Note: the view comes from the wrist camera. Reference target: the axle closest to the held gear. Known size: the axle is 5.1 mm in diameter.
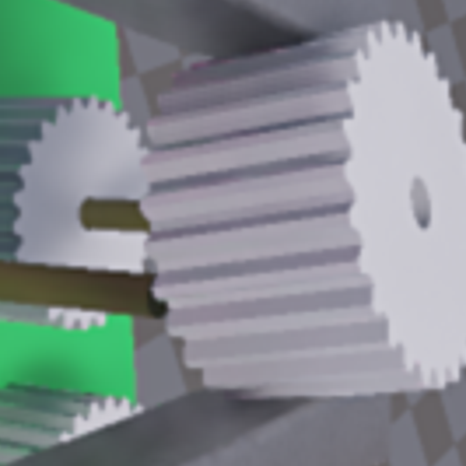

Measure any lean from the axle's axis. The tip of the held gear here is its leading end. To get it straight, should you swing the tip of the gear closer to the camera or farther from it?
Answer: farther
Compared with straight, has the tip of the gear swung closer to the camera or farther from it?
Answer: closer
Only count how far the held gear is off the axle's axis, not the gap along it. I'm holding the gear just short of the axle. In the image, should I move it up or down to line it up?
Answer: down
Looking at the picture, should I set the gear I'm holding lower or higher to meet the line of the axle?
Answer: lower
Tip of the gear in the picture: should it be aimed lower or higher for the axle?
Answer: higher
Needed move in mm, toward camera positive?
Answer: -3 mm
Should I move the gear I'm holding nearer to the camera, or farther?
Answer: I should move it farther.
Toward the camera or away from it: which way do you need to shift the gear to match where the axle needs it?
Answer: Away
